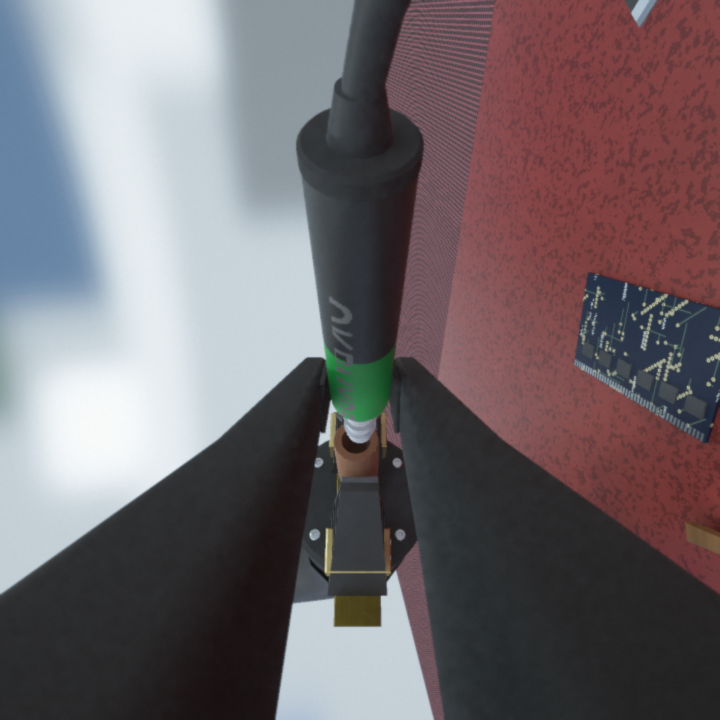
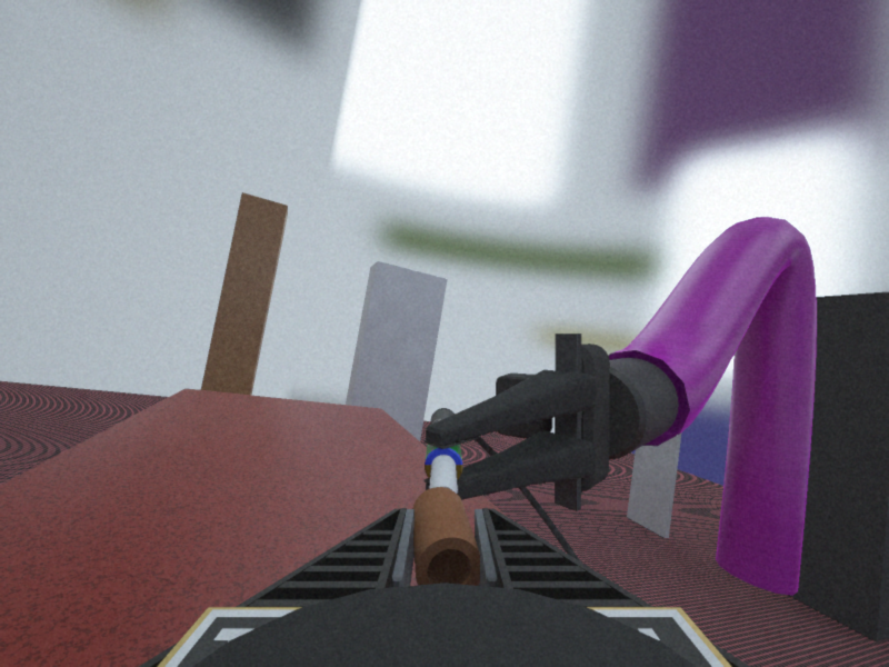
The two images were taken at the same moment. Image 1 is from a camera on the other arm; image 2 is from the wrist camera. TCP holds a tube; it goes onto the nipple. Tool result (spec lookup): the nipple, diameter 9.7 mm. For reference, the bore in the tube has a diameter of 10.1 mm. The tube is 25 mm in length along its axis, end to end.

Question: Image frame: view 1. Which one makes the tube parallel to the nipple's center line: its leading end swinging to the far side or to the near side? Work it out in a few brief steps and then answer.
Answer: Leading end at (356, 440)
20 mm back along its center line: (357, 464)
If it were straight, that would be at (356, 458)
The difference has a component of 6.3 px to the near side
At about 2.6 px/mm, that's 6.3 / 2.6 = 2.4 mm
Its back end leans asin(2.4 / 20) = 7° that way, so its leading end points to the far side
Answer: Near side
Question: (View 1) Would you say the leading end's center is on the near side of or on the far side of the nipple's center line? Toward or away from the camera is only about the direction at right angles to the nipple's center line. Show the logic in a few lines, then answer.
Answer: View 1: leading end at (356, 440), nipple at (360, 431)
View 2: leading end at (438, 512), nipple at (443, 497)
Let g be the gap along the axis, d the offset away from view 1's camera, and s the offset to the right in view 1
s ≈ -1.3 mm
In view 1 it looks 2.9 mm out along the axis: 0.36 g - 0.93 d - 0.01 s = 2.9
In view 2 it looks 3.9 mm out along the axis: 0.42 g - 0.01 d + 0.91 s = 3.9
Solving: g = 12.1 mm, d = 1.6 mm
Answer: Far side
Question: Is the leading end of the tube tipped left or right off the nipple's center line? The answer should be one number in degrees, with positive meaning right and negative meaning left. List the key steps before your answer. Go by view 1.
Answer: Leading end at (356, 440)
20 mm back along its center line: (357, 464)
If it were straight, that would be at (356, 458)
The difference has a component of 1.3 px right
At about 2.65 px/mm, that's 1.3 / 2.65 = 0.5 mm
Its back end leans asin(0.5 / 20) = 1° that way, so its leading end points left
Answer: -1
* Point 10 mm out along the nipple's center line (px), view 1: (360, 442)
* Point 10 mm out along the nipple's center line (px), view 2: (443, 513)
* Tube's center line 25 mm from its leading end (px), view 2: (449, 570)
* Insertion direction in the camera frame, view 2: [0.00, -0.01, 1.00]
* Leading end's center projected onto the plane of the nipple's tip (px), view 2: (438, 493)
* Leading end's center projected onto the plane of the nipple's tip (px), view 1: (355, 426)
